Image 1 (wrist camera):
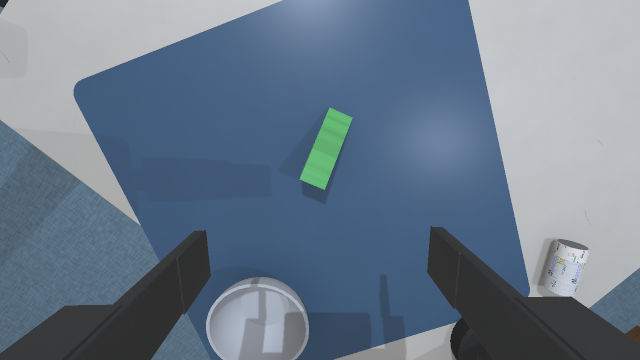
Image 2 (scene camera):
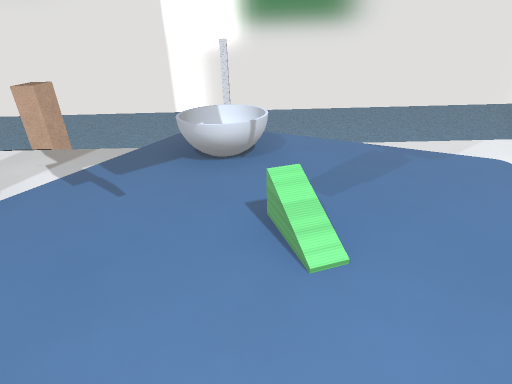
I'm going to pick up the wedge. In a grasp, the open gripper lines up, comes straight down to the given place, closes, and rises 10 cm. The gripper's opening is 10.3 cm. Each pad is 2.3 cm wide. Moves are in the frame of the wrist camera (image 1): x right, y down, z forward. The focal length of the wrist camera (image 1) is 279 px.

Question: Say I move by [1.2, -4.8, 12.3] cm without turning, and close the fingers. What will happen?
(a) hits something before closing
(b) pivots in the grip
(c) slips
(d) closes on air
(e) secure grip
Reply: e
